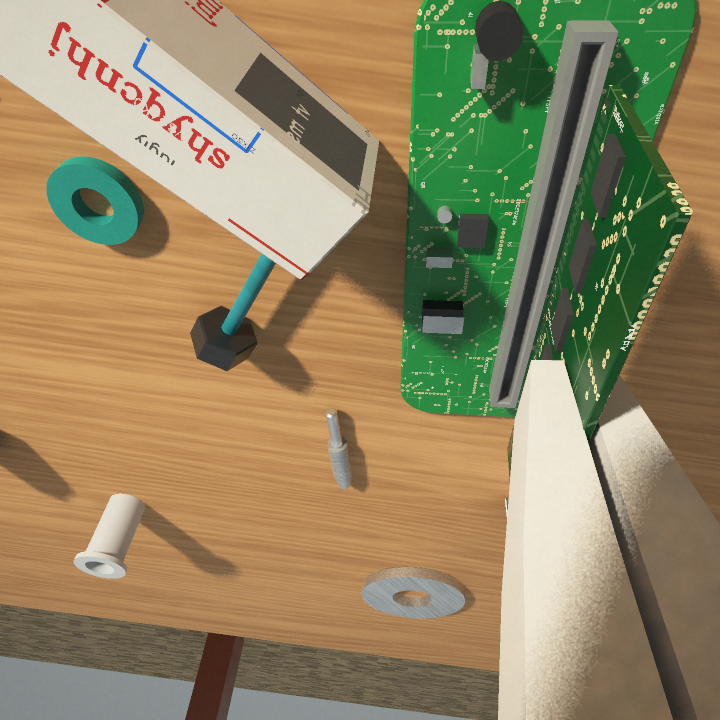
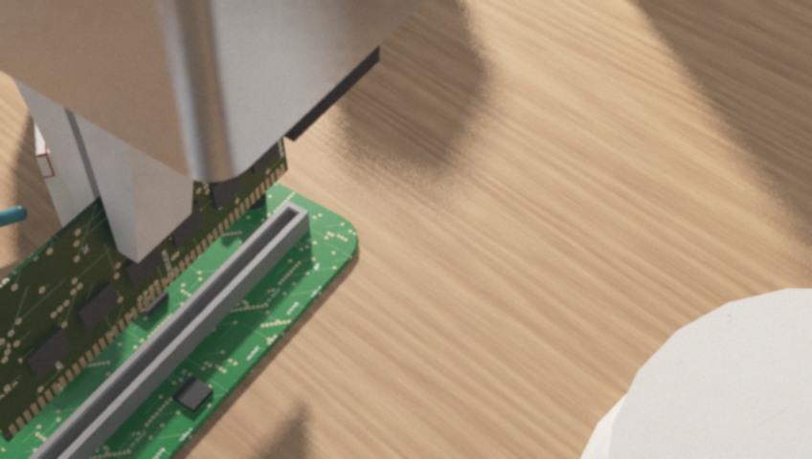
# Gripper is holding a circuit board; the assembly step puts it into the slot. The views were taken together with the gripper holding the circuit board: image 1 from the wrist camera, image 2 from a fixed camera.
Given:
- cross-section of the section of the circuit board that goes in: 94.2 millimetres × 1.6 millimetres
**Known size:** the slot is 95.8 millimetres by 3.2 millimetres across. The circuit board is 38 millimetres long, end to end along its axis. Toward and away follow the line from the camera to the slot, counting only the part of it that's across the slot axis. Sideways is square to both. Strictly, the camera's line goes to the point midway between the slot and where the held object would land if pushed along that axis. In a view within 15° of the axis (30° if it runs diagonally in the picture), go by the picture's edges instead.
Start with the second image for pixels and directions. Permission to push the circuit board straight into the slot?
Yes. It's lined up and straight, so slide it straight in.
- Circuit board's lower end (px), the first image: x=547, y=318
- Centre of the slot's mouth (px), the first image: x=536, y=271
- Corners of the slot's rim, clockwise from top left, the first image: x=582, y=50, x=601, y=50, x=510, y=401, x=499, y=400
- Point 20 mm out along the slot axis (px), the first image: x=549, y=328
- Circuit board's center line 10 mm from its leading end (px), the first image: x=552, y=350
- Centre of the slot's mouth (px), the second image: x=172, y=332
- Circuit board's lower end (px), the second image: x=160, y=291
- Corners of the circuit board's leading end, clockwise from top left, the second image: x=11, y=431, x=277, y=173, x=282, y=176, x=17, y=434
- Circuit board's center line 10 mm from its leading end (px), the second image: x=151, y=263
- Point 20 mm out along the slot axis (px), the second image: x=158, y=283
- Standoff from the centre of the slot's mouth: 16.8 mm
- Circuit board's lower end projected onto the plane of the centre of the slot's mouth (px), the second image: x=172, y=332
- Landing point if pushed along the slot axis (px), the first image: x=536, y=271

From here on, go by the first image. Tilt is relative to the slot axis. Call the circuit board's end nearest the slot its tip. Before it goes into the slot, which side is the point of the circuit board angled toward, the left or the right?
It's angled toward the right.

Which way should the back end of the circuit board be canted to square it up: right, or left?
It should be canted right.
